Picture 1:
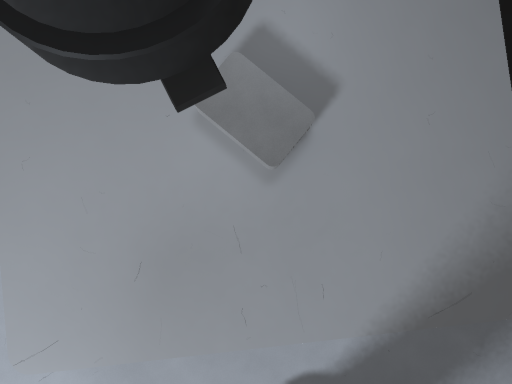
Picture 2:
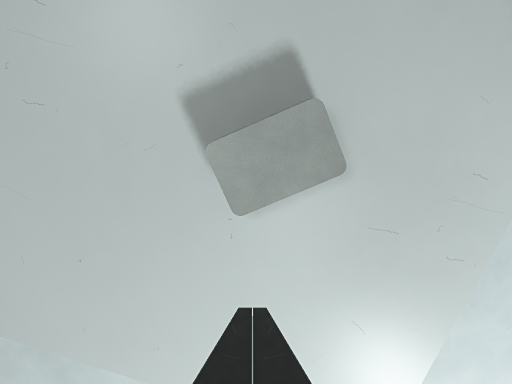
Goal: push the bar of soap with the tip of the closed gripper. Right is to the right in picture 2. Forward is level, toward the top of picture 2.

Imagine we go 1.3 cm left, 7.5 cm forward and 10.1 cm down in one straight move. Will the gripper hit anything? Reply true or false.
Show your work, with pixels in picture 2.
Path of the gripper's tip: (252, 319) to (229, 96)
Height above the table: 15.8 cm to 5.7 cm
Nothing is in the way.
Answer: false
